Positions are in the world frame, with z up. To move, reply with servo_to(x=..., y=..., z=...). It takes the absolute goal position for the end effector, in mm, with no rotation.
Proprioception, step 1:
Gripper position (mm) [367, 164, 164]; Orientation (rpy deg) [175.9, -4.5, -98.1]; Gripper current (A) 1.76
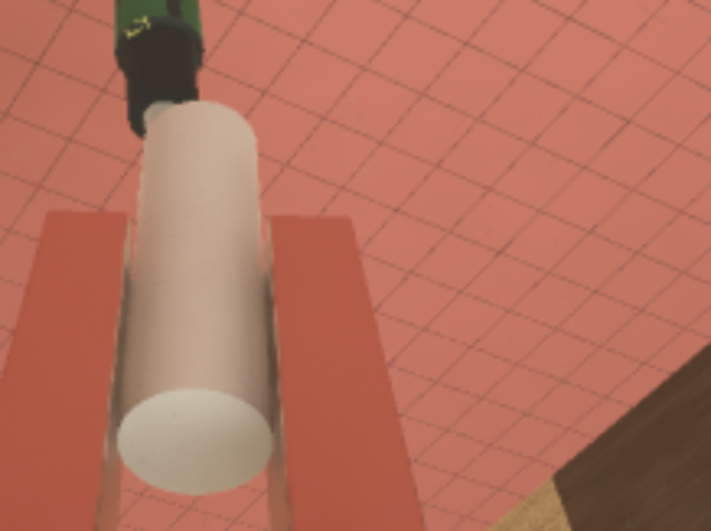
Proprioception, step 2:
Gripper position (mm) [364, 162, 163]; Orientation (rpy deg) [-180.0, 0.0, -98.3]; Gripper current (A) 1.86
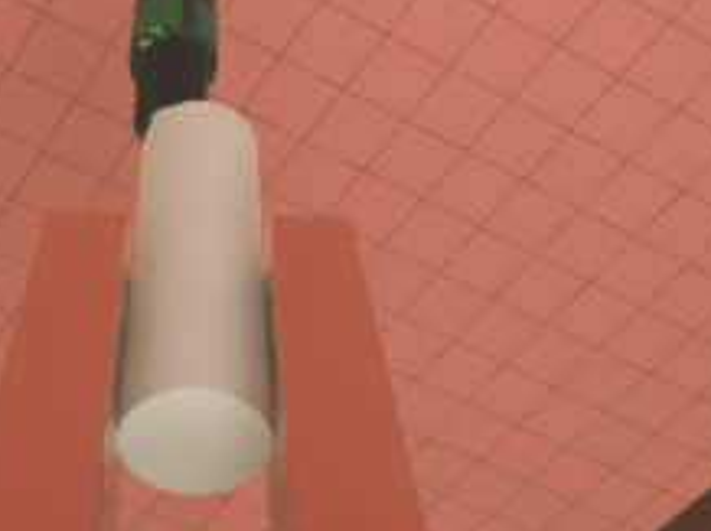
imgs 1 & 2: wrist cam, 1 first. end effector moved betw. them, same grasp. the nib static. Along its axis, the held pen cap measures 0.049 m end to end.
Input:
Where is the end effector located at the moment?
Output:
[364, 162, 163]
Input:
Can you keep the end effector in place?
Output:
servo_to(x=364, y=162, z=163)
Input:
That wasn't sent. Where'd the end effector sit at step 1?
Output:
[367, 164, 164]
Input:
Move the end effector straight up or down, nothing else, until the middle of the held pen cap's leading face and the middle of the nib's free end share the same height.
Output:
servo_to(x=364, y=162, z=163)
